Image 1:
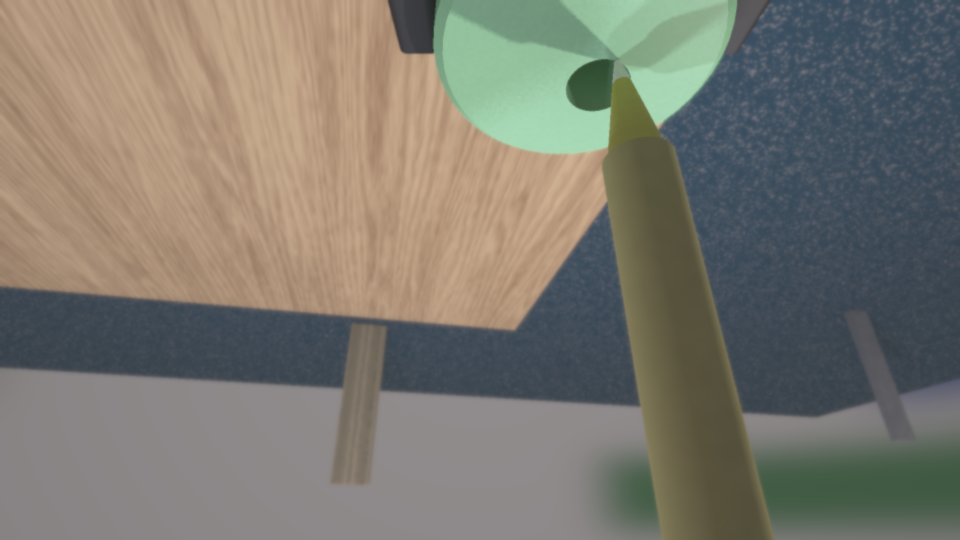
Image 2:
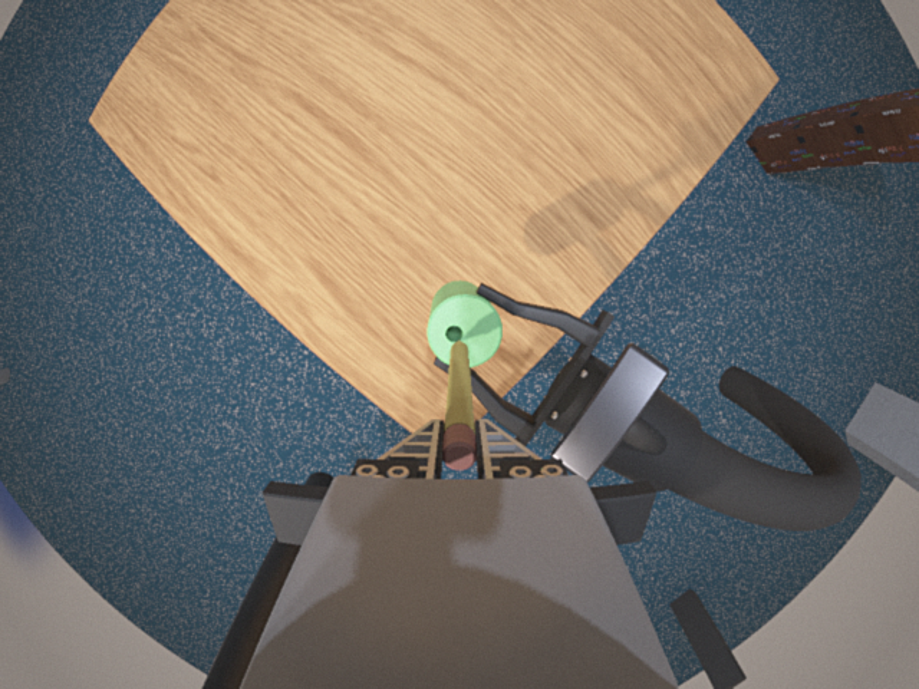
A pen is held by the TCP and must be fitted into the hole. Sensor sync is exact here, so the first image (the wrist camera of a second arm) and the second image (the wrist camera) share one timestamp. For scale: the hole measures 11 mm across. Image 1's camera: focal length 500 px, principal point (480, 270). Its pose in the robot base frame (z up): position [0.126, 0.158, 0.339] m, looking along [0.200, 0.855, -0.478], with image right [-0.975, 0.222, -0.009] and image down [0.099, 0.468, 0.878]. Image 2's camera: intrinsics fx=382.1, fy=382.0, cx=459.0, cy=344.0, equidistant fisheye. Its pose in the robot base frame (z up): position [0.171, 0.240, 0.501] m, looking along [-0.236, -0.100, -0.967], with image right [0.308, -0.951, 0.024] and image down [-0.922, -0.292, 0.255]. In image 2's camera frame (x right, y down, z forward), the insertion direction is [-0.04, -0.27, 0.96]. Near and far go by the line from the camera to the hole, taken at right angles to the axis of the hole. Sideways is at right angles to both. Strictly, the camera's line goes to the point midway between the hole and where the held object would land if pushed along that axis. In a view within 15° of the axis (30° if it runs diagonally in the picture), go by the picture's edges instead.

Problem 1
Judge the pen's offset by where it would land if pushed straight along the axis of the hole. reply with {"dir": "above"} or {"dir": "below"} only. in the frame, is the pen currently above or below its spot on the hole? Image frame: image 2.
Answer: {"dir": "below"}

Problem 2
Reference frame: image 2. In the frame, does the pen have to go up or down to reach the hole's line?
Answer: It has to go up in the frame.

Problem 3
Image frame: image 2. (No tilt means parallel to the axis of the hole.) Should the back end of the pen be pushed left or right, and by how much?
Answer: Right, 2.4°

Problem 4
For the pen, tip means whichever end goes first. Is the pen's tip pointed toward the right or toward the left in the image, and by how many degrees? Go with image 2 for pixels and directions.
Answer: Toward the right, 2.4°
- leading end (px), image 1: (617, 62)
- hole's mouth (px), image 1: (598, 86)
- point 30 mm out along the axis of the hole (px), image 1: (621, 231)
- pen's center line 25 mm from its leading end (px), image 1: (643, 186)
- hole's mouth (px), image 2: (454, 333)
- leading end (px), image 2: (459, 340)
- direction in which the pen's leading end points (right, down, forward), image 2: [0.00, -0.27, 0.96]
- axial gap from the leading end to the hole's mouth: 0.2 mm
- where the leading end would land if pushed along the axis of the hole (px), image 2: (459, 340)
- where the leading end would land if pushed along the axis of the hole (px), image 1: (617, 61)

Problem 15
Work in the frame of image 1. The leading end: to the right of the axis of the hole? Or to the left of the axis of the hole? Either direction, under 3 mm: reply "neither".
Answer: right
